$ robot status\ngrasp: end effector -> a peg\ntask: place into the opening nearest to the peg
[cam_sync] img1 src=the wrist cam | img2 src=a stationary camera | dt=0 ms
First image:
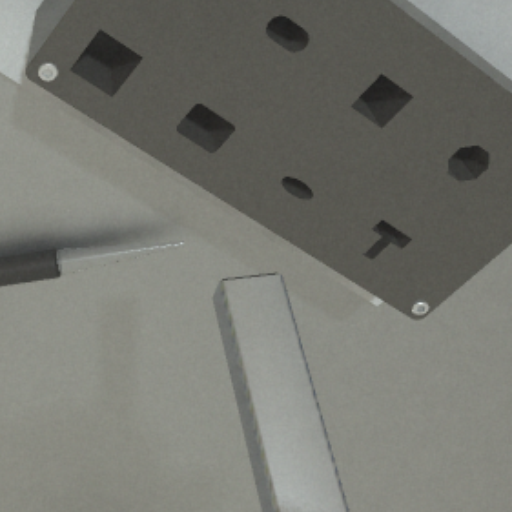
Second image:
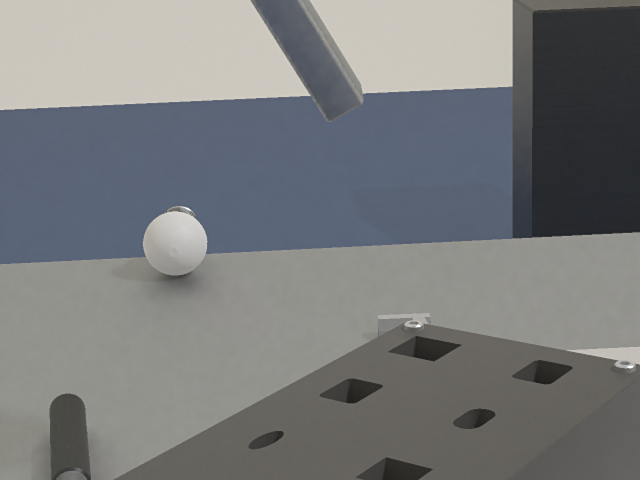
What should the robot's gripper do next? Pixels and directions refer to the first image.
Tilt the peg's back end 30° toward the camera, pivoting on its leading end. Roll it 35° clockwise, as seen from its back end. Move the peg 0.001 m away from the camera. Then push it straight in.
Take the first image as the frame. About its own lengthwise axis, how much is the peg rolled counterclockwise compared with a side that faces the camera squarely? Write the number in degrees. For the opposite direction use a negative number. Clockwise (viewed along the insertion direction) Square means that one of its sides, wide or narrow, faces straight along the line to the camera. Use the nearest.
-17
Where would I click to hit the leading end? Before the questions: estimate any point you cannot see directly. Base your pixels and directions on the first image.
(245, 284)
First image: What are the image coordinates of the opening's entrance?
(205, 128)
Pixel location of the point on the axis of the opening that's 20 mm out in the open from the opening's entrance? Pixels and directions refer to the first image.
(214, 162)
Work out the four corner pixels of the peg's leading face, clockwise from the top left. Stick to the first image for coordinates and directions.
(221, 278), (278, 272), (269, 288), (214, 295)
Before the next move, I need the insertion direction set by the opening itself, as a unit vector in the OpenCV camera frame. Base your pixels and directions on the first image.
[0.01, -0.50, 0.87]
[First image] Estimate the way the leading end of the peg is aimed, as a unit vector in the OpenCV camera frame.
[-0.14, -0.85, 0.51]
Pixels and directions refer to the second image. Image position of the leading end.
(345, 104)
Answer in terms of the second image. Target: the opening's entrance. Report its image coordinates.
(351, 390)
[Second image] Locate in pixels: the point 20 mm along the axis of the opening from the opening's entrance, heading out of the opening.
(349, 316)
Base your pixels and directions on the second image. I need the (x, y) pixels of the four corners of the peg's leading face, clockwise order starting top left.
(328, 105), (359, 87), (362, 104), (330, 122)
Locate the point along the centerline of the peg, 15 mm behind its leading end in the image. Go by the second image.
(313, 53)
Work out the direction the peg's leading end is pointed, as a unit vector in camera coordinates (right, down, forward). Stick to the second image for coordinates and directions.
[0.51, 0.78, 0.37]
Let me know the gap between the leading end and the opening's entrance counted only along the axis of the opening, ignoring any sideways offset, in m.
0.074
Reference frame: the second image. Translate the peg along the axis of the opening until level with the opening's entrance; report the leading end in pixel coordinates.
(354, 390)
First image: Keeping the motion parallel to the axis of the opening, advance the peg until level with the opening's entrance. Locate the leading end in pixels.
(205, 126)
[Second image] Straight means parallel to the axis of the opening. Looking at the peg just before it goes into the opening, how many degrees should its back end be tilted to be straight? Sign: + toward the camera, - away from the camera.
-10°
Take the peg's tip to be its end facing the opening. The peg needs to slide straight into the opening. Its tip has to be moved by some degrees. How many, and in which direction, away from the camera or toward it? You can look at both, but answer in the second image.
10 degrees, toward the camera.
